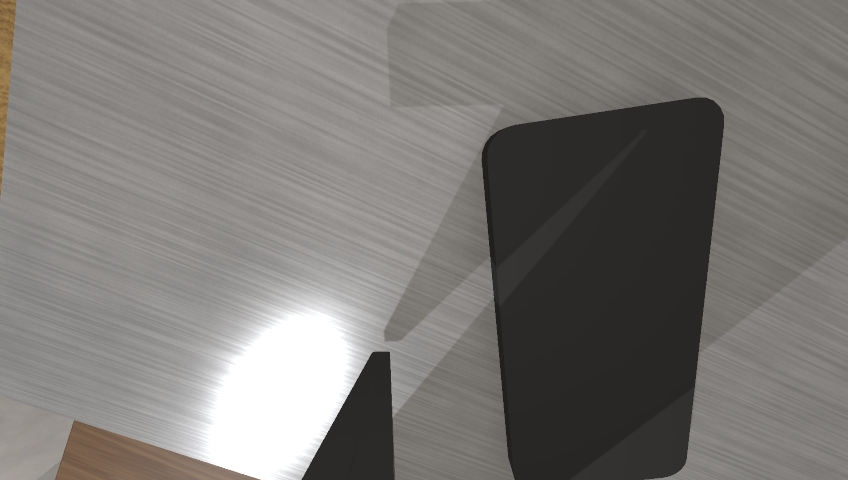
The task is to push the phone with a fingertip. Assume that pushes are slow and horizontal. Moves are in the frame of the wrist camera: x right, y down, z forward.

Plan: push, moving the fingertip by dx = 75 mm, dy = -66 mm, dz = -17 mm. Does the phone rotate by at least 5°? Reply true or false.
true

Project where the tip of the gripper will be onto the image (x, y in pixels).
(581, 191)

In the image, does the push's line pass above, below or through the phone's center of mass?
Above it

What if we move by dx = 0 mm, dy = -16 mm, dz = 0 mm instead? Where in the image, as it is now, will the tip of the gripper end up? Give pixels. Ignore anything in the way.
(381, 317)
